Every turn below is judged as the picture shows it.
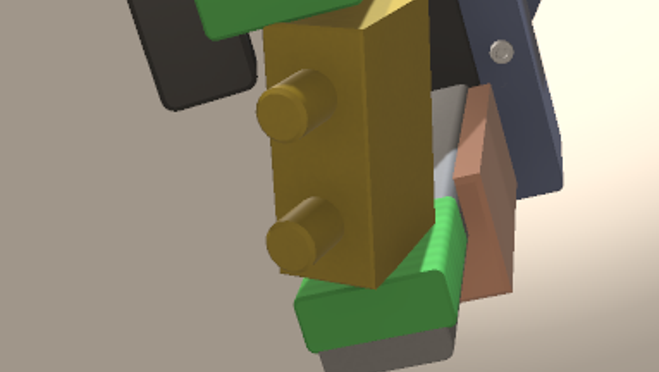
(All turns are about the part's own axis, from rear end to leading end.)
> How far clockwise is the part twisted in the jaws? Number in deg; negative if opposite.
+13
